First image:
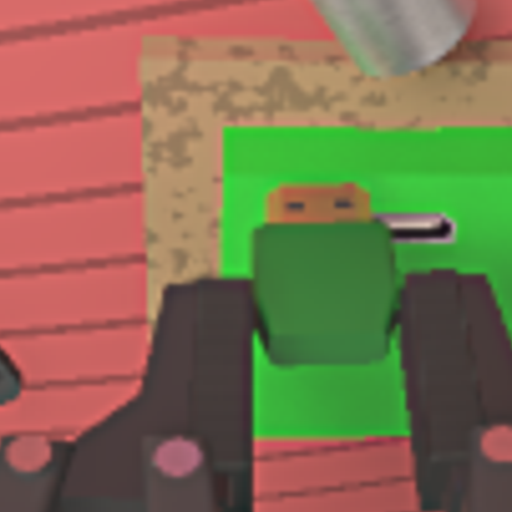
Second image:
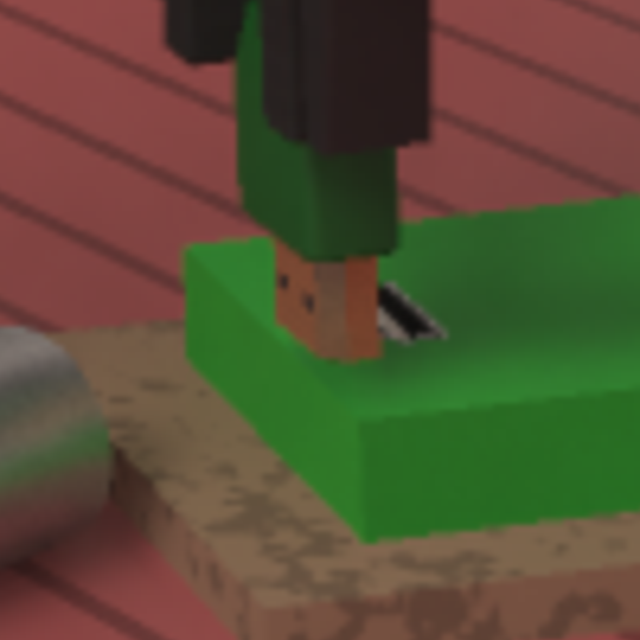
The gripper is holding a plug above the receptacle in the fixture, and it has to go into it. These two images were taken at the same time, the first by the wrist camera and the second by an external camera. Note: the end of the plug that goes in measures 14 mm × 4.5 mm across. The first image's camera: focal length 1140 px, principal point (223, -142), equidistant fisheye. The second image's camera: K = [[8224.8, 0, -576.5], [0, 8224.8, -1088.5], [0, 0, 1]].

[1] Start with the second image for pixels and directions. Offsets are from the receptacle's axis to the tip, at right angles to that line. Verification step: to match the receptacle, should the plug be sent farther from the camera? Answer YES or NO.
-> YES

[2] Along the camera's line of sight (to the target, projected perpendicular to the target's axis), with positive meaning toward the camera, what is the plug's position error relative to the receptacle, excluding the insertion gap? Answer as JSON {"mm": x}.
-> {"mm": 15.1}

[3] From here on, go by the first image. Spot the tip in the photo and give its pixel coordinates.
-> (317, 195)

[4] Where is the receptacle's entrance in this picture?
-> (401, 227)

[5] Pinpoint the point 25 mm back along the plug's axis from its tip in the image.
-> (327, 336)

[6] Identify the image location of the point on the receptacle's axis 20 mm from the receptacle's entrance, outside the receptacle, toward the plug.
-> (417, 334)

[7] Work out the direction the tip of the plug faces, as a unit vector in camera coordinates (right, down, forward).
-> [0.01, -0.45, 0.89]

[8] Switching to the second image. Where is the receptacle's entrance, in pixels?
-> (385, 313)

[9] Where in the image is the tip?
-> (323, 338)

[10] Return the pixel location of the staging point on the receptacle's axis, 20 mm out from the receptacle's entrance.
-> (375, 79)

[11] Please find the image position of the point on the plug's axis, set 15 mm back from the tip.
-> (316, 159)

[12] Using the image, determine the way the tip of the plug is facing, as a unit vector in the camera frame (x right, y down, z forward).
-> [0.05, 0.99, 0.13]

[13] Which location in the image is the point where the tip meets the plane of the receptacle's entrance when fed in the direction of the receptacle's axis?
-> (325, 371)

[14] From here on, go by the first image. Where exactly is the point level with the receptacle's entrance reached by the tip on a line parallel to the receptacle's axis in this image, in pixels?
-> (316, 181)
